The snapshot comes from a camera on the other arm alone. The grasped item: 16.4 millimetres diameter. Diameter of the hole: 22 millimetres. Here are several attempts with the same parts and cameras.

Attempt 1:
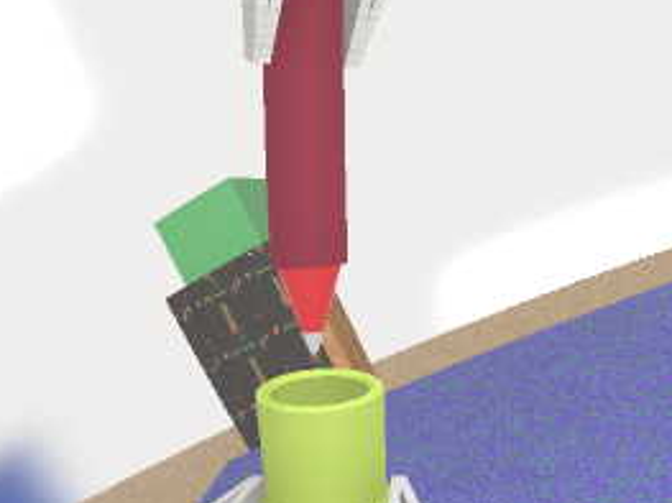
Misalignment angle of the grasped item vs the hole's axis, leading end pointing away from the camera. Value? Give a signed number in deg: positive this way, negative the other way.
0
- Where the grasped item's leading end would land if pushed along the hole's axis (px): (316, 383)
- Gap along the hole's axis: 7.4 mm

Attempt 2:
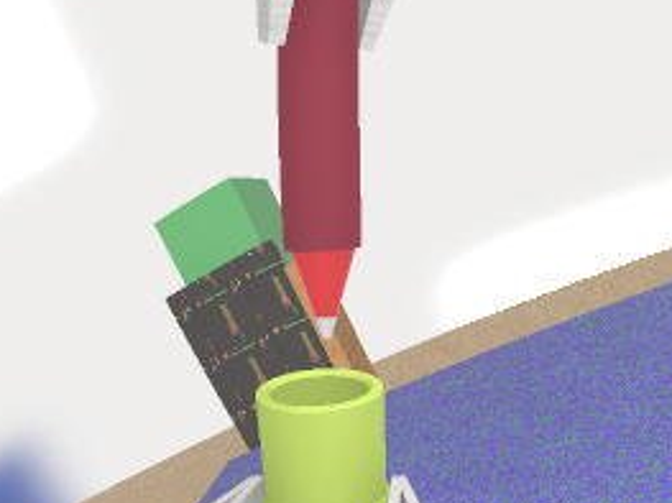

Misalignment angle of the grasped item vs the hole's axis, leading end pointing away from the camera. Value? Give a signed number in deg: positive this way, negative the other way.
0
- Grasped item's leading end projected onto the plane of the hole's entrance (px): (329, 384)
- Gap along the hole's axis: 10.8 mm

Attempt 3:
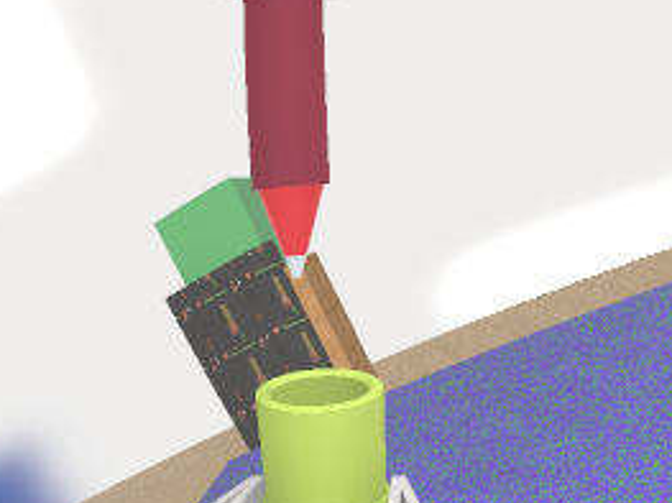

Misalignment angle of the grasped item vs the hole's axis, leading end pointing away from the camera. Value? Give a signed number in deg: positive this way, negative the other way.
0
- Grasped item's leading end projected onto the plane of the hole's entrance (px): (303, 382)
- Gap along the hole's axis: 24.2 mm

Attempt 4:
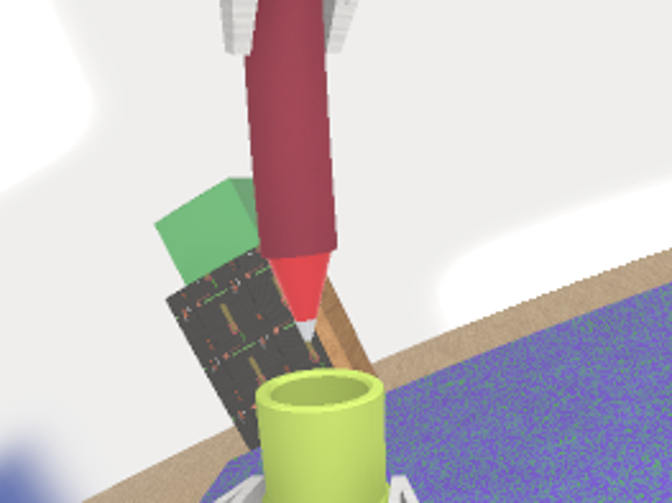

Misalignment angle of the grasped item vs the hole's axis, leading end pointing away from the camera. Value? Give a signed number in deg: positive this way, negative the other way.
1
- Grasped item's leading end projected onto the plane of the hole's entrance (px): (310, 382)
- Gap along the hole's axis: 10.0 mm

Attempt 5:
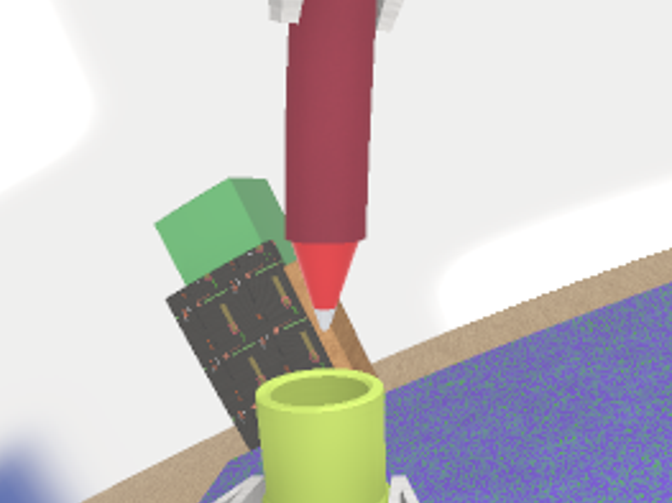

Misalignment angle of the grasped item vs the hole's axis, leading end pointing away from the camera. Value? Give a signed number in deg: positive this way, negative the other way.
5
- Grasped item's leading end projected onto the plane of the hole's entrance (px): (328, 388)
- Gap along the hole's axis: 13.5 mm

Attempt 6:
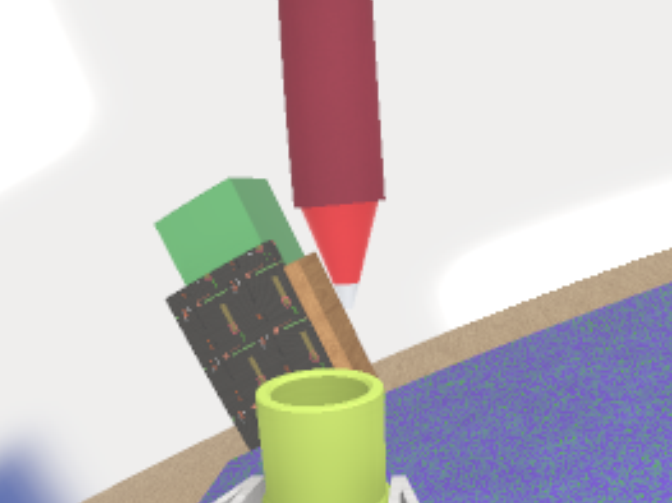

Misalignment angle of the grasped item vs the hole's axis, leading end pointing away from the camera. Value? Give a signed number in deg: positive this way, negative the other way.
0
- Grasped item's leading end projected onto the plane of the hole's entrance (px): (352, 409)
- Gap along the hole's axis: 20.5 mm

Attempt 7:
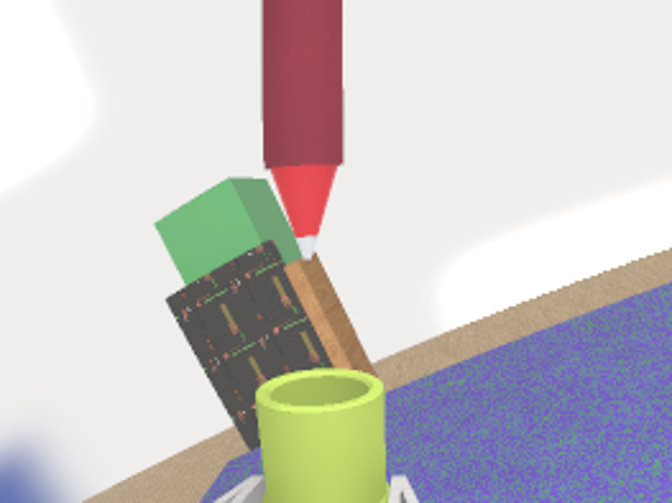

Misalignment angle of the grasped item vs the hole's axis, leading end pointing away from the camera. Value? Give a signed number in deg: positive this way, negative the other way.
0
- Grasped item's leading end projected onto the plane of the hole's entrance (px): (314, 384)
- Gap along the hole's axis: 28.3 mm

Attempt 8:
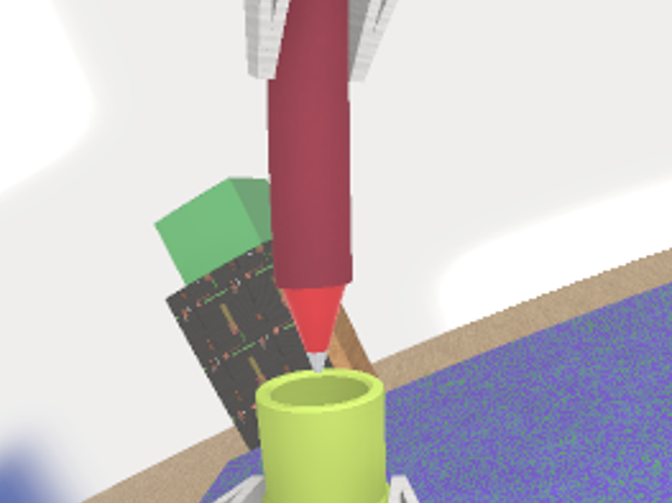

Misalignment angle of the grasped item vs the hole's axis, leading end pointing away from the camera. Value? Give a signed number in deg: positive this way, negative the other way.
0
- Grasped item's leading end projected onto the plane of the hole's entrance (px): (319, 387)
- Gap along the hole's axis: 3.6 mm
